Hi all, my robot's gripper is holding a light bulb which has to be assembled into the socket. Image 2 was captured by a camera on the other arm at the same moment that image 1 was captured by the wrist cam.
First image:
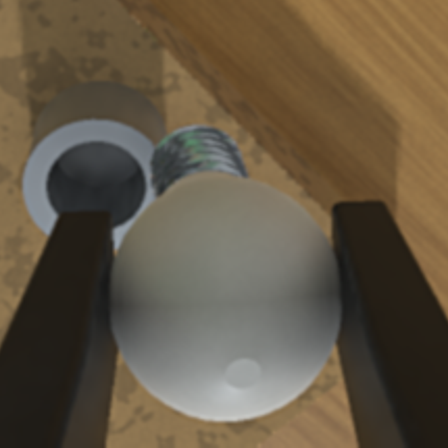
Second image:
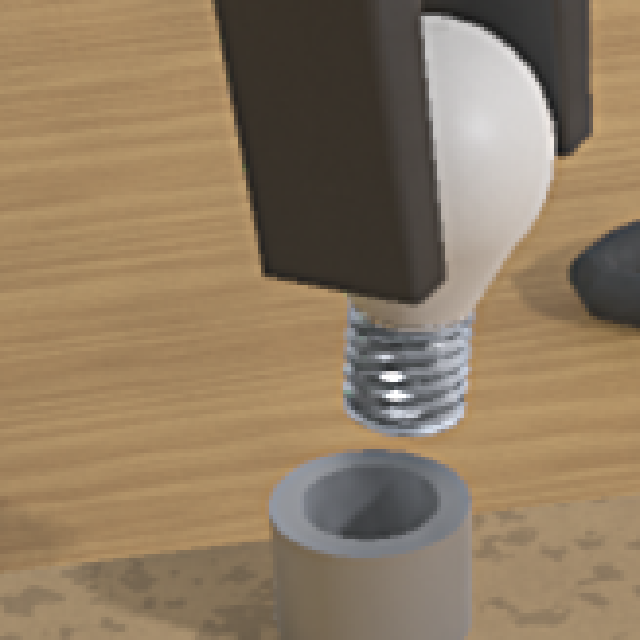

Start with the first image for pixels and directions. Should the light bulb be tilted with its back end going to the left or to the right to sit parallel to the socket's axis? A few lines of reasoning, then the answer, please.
Leading end at [195, 164]
30 mm back along its center line: [230, 317]
If it were straight, that would be at [209, 303]
The difference has a component of 21.0 px to the right
At about 10.19 px/mm, that's 21.0 / 10.19 = 2.1 mm
Its back end leans asin(2.1 / 30) = 4° that way, so its leading end points to the left
=> left
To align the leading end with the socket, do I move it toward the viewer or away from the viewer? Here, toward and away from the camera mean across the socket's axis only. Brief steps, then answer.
The first image: leading end at [195, 164], socket at [96, 186]
The second image: leading end at [403, 409], socket at [370, 501]
Let g be the gap along the axis, d the offset away from the first image's camera, and s the offset to the right in the first image
s ≈ 12.5 mm
In the first image it looks -3.6 mm out along the axis: 0.46 g + 0.88 d - 0.08 s = -3.6
In the second image it looks 8.6 mm out along the axis: 0.85 g - 0.29 d + 0.44 s = 8.6
Solving: g = 2.2 mm, d = -4.1 mm
=> away
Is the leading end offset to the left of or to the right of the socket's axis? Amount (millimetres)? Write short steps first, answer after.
Leading end at [195, 164], socket at [96, 186]
Gap along the axis ≈ 2.2 mm
Pushed straight in, it lands at [194, 156]
Its miss has a component of 98.5 px to the right
Scale that way ≈ 7.9 px/mm
Offset = 98.5 / 7.9 = 12.5 mm
=> 12.5 mm right
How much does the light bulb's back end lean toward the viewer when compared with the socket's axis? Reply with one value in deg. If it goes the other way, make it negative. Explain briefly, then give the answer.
If it were straight, the light bulb would be seen about 27° from end-on
It's seen about 31° from end-on
Its back end leans 31 - 27 = 4° away from the viewer, so its leading end points toward the viewer
=> -4
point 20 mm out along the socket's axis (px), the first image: [88, 273]
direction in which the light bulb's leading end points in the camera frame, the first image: [-0.12, -0.32, 0.94]
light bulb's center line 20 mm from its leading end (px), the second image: [417, 216]
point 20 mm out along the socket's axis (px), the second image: [363, 308]
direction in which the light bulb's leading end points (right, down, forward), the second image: [-0.05, 0.82, 0.57]
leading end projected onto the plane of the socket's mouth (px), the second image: [404, 429]
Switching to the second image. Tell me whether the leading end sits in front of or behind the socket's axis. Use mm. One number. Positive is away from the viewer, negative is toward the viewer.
12.7
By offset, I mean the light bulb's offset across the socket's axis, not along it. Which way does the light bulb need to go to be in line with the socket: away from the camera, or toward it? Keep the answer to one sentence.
It needs to go toward the camera.
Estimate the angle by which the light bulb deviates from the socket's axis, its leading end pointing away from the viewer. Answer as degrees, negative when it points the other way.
-1
